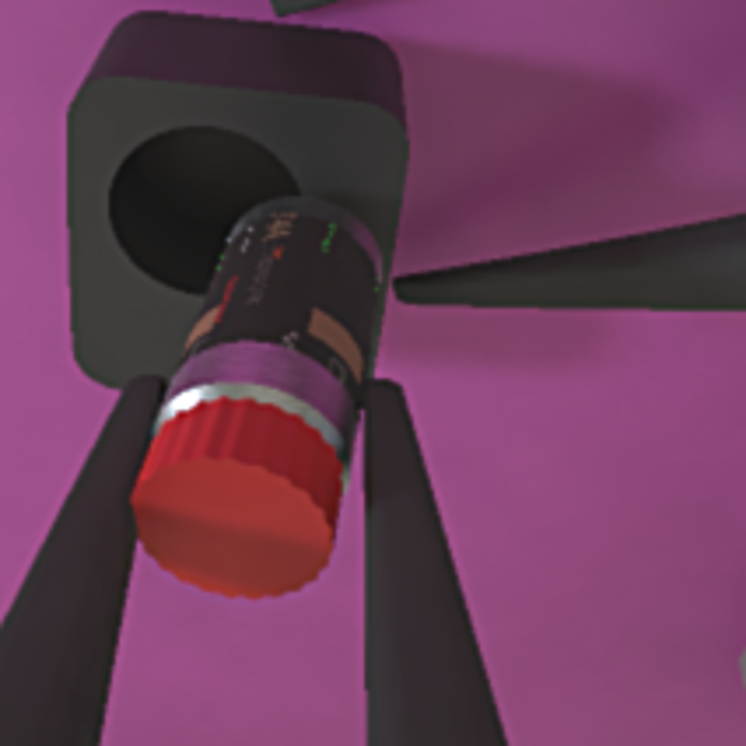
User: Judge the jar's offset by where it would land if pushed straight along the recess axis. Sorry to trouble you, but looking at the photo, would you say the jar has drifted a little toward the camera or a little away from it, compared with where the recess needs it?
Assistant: away
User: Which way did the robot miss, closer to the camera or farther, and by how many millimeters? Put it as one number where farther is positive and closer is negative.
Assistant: +5 mm
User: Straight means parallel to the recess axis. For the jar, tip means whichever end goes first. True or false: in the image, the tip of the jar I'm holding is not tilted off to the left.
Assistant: True
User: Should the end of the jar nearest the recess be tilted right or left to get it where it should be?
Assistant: left
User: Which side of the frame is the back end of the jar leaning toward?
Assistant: Left
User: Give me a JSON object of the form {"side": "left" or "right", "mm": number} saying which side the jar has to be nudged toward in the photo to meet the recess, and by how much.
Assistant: {"side": "left", "mm": 19}
